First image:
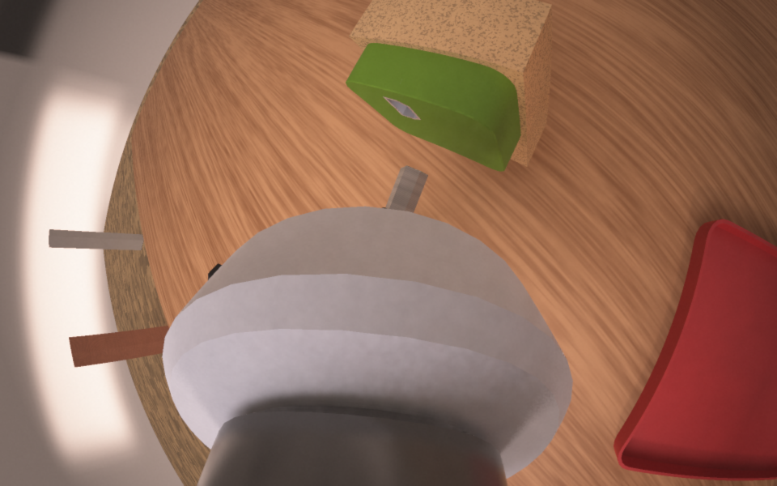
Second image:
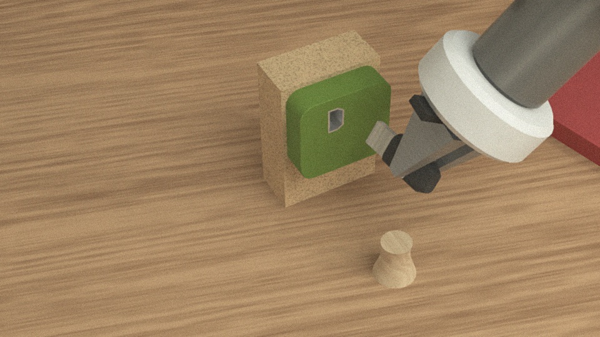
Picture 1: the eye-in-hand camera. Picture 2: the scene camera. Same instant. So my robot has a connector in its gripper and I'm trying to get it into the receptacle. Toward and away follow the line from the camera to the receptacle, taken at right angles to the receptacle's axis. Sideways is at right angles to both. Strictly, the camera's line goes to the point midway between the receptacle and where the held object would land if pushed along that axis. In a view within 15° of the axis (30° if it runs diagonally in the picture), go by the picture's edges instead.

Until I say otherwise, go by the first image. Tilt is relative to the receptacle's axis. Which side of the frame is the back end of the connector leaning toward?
Right
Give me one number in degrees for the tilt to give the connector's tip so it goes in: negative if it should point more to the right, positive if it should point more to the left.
-5°
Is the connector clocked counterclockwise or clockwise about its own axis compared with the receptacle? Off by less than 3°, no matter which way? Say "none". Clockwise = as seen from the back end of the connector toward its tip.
clockwise
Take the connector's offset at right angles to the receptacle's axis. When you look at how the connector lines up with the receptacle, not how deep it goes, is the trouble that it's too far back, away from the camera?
No
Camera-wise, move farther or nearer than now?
Farther
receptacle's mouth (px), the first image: (403, 109)
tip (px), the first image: (414, 171)
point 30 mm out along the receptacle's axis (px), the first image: (371, 174)
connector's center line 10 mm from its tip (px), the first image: (404, 195)
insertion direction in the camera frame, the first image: [0.44, -0.88, -0.19]
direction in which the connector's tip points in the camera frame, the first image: [0.36, -0.92, -0.15]
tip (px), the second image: (375, 131)
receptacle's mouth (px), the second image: (335, 119)
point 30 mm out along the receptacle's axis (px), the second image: (360, 147)
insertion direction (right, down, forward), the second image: [-0.47, -0.60, 0.64]
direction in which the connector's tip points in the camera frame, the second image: [-0.56, -0.57, 0.60]
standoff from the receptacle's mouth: 22 mm
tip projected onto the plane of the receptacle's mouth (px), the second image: (358, 112)
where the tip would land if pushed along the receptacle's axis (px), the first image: (439, 122)
